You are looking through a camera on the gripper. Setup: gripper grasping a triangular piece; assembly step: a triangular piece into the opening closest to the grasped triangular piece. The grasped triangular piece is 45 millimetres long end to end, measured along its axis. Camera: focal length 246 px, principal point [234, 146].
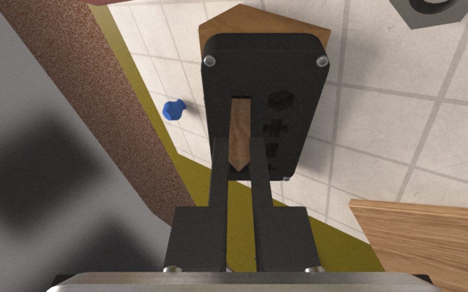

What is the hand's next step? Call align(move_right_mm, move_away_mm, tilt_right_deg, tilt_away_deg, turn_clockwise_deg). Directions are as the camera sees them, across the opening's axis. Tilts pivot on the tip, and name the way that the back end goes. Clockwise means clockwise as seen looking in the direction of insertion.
align(0.2, -1.3, 2, 0, 0)
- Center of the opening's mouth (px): [241, 100]
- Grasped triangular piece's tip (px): [241, 102]
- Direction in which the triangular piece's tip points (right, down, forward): [0.05, -0.77, 0.64]
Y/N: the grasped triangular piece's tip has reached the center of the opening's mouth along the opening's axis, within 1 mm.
Yes
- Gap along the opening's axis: 0 mm
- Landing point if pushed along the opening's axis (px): [241, 102]
